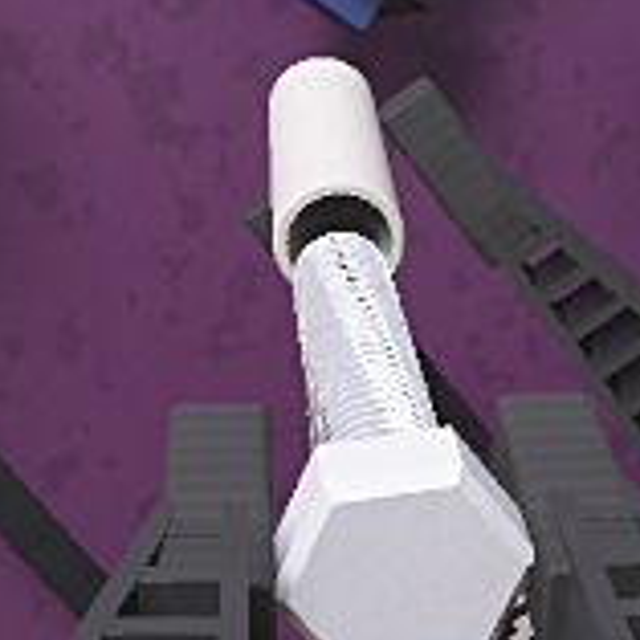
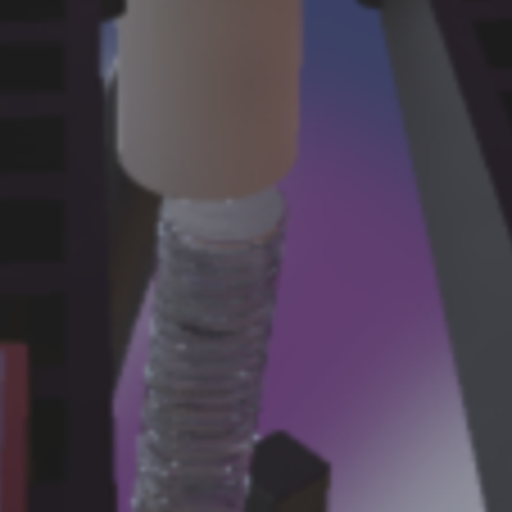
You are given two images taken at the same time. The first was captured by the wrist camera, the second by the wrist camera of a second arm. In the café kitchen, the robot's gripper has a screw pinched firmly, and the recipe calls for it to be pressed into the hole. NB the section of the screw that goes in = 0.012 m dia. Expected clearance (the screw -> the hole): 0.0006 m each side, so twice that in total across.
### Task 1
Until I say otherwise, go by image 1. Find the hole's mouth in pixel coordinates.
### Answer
(339, 243)

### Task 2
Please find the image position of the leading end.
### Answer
(340, 277)

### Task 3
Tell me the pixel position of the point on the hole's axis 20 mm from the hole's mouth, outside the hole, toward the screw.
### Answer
(348, 312)

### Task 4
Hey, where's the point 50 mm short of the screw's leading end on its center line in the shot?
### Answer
(378, 453)

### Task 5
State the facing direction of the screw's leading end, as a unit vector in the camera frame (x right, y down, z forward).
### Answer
[-0.06, -0.21, 0.98]

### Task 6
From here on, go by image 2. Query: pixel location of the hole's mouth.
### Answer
(207, 152)

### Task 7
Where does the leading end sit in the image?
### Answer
(225, 203)

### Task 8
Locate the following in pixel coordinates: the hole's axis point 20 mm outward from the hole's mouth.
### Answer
(205, 310)

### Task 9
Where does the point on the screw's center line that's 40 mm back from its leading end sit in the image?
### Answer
(192, 472)

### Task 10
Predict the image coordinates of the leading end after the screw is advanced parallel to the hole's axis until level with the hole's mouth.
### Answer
(226, 164)

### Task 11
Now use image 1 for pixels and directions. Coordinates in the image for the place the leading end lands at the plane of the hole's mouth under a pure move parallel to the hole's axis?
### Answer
(338, 261)

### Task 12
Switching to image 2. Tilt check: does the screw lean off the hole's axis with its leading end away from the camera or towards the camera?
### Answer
towards

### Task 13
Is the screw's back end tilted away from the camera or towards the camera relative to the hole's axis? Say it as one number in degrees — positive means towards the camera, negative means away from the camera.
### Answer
-3

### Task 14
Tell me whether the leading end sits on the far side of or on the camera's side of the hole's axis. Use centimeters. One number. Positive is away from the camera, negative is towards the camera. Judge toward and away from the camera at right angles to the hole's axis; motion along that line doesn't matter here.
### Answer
-0.18

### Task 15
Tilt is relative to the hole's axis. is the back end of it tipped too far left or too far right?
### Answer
left

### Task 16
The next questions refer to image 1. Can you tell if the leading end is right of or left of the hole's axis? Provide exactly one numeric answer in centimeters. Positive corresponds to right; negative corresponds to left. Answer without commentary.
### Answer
-0.04
